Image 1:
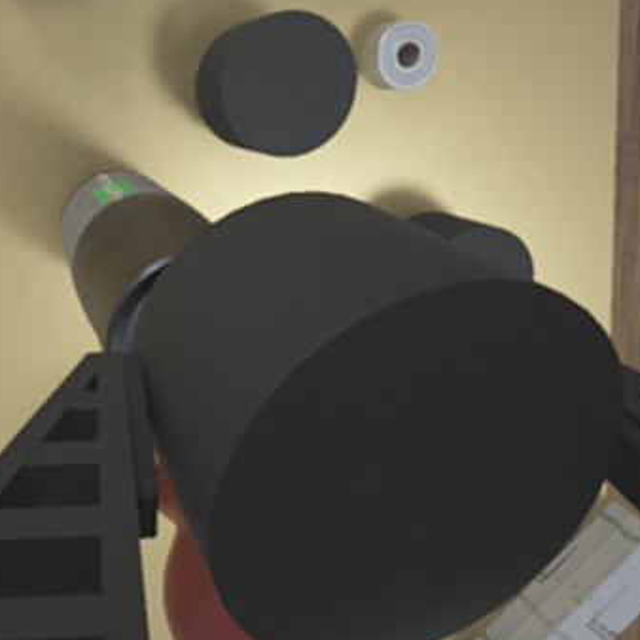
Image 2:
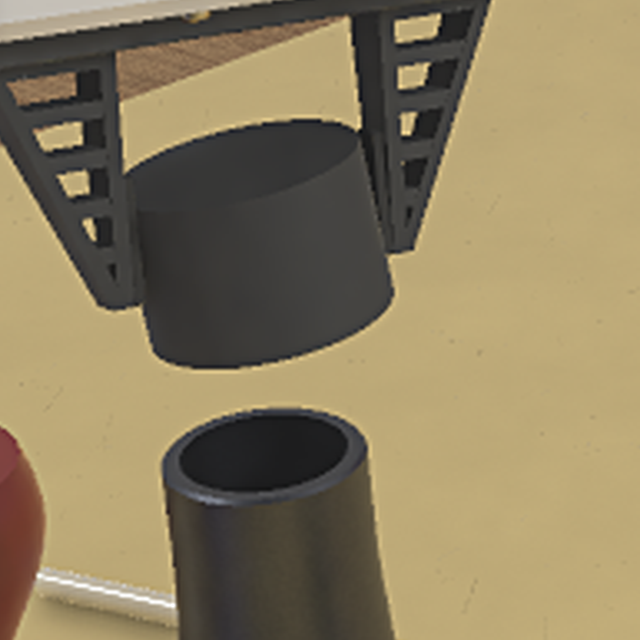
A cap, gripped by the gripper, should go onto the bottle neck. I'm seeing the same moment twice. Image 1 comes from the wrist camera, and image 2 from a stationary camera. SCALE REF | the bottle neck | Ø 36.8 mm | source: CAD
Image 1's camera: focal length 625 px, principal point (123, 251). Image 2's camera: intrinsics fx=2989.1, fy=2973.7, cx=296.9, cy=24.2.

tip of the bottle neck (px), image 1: (204, 344)
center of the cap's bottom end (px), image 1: (284, 345)
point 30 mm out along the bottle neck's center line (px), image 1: (266, 428)
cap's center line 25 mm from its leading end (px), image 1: (405, 470)
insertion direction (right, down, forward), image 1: [-0.16, -0.24, 0.96]
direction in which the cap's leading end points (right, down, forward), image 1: [-0.23, -0.34, 0.91]
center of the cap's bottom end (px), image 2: (272, 318)
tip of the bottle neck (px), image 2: (263, 452)
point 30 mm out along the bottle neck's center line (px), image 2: (245, 297)
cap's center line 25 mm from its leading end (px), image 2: (240, 182)
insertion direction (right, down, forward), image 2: [0.10, 0.94, 0.32]
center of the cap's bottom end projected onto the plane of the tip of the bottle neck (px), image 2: (291, 480)
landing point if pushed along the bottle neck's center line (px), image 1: (214, 278)
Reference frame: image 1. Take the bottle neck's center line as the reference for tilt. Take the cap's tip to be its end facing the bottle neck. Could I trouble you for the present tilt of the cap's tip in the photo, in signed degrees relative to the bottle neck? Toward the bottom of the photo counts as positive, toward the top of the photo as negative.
-6°
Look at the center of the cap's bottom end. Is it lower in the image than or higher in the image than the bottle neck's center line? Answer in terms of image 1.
higher
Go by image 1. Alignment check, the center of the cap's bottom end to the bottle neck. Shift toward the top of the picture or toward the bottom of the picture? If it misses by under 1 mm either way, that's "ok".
down
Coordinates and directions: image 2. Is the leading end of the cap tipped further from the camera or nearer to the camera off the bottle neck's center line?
nearer
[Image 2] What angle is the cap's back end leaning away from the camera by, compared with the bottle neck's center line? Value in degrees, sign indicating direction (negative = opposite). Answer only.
+4
